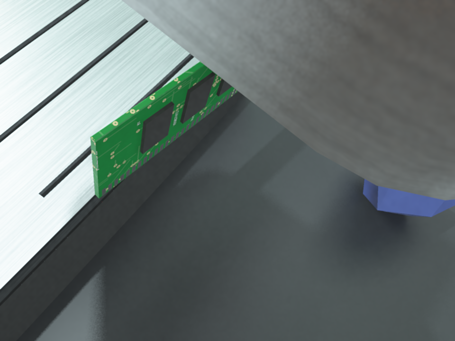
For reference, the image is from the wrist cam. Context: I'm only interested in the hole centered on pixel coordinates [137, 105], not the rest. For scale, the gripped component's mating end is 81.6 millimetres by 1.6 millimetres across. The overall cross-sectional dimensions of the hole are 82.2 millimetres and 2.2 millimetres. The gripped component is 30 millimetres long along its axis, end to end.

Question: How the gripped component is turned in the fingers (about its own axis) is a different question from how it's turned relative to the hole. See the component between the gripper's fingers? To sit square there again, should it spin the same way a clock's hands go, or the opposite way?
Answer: It should spin the opposite way to a clock's hands, by 6°.

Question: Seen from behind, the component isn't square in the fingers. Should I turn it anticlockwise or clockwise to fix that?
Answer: anticlockwise

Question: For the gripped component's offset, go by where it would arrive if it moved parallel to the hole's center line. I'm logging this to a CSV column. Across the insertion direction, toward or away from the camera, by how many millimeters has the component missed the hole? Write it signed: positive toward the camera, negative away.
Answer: 10

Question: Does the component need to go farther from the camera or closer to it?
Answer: Farther from the camera, by 10 mm.

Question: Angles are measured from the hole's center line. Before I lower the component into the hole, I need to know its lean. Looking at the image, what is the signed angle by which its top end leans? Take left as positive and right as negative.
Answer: -6°

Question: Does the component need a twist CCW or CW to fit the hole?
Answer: It needs an 8° twist CCW.

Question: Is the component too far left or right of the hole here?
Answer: right

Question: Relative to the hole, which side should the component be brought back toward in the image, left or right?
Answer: Left

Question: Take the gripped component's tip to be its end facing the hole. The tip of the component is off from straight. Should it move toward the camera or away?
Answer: toward
